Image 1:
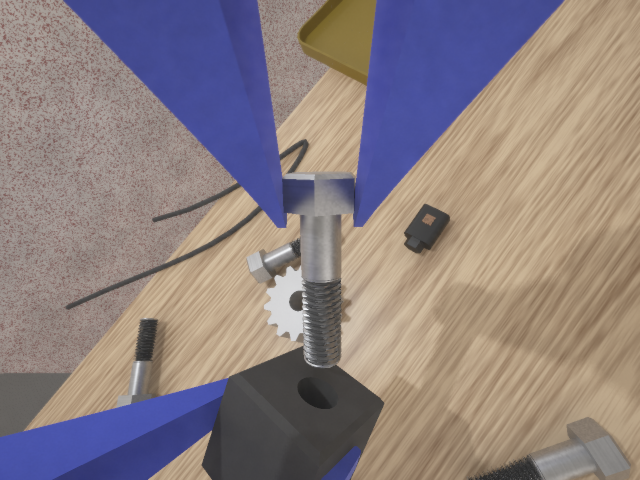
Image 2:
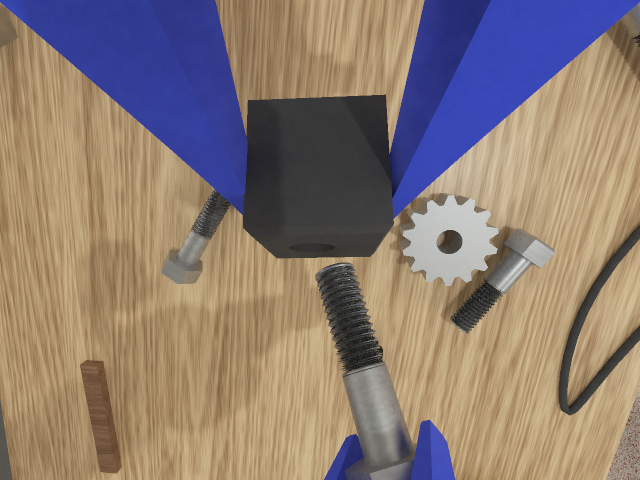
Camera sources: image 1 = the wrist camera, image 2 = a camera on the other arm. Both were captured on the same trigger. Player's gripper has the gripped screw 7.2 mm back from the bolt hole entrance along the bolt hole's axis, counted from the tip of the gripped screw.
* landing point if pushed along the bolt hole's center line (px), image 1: [316, 372]
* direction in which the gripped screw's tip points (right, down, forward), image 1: [0.01, 0.97, 0.24]
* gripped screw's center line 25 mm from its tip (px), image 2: [353, 335]
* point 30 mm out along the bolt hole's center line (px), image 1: [344, 324]
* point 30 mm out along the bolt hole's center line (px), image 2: [312, 334]
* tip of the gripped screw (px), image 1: [322, 357]
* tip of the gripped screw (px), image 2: [334, 270]
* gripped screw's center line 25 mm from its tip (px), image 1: [321, 302]
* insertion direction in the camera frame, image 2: [-0.01, -0.98, 0.21]
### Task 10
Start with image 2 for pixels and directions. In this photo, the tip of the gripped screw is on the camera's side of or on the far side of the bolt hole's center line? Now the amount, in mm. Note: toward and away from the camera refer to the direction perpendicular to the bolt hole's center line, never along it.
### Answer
9.1 mm to the far side
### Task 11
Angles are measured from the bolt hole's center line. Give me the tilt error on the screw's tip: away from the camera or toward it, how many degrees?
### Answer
Away from the camera, 13°
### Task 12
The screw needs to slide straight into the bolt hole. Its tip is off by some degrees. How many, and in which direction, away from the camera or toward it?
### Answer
13 degrees, away from the camera.
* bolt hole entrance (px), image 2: [312, 247]
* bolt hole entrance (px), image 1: [317, 392]
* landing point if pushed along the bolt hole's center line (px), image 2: [333, 252]
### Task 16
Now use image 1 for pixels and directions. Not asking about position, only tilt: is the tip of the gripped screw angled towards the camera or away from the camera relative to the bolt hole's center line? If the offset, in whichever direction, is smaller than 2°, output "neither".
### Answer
away
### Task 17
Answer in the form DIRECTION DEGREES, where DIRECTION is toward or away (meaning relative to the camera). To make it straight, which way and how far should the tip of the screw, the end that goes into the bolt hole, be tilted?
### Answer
toward 5
